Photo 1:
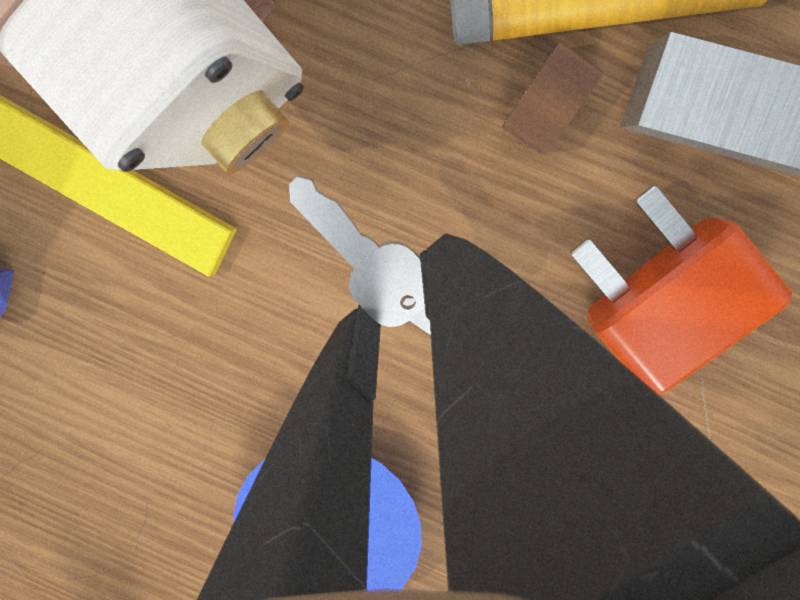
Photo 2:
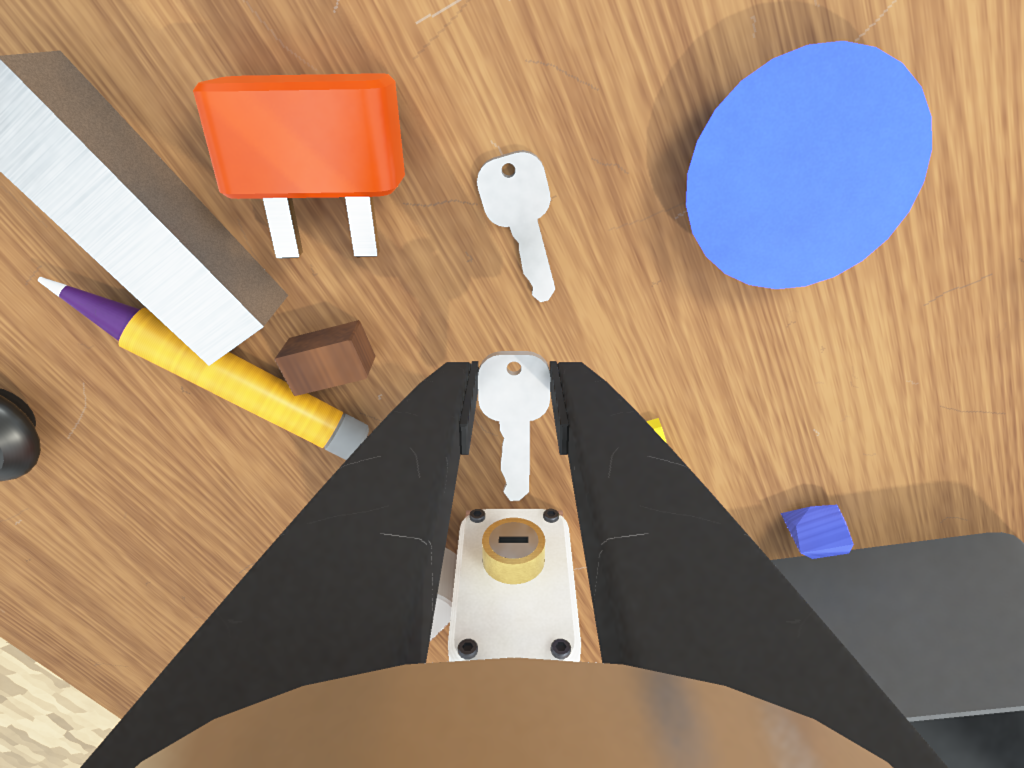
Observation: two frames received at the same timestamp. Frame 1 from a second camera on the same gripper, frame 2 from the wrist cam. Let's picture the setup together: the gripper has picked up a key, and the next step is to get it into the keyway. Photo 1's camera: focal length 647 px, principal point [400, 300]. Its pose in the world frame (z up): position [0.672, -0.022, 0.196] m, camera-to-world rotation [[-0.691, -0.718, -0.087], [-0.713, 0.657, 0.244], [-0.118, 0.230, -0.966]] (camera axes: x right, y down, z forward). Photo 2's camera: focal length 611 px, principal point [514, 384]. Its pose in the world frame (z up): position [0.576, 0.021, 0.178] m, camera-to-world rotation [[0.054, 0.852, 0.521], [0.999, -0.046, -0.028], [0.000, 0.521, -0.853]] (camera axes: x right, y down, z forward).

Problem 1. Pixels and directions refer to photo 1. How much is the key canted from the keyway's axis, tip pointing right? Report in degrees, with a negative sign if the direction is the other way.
-2.5

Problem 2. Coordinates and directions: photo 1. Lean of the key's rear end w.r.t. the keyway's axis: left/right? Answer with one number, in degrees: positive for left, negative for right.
-2.5

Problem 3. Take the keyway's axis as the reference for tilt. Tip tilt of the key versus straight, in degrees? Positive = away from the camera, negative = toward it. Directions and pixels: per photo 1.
-9.2°

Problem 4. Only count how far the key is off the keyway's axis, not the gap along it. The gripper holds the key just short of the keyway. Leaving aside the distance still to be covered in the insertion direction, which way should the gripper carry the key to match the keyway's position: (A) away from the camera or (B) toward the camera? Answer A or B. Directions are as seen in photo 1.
B

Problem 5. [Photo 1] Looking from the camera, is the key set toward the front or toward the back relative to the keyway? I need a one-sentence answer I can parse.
It is set toward the back.

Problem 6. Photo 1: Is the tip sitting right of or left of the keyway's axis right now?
Right

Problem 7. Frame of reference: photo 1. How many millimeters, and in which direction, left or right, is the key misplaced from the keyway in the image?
1 mm, right

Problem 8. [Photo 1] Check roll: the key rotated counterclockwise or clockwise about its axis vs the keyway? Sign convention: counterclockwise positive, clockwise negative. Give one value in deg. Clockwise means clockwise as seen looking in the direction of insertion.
0.0
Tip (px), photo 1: [294, 179]
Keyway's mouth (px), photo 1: [258, 147]
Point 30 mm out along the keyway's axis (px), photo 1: [345, 248]
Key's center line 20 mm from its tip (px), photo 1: [351, 240]
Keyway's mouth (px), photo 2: [513, 539]
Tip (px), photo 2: [514, 498]
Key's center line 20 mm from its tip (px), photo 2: [514, 436]
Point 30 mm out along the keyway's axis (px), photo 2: [513, 457]
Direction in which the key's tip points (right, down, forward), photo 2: [0.00, 0.93, 0.37]
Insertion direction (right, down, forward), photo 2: [0.00, 0.85, 0.52]
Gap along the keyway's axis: 0.010 m
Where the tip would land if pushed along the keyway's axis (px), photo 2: [514, 523]
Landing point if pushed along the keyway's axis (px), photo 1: [266, 147]
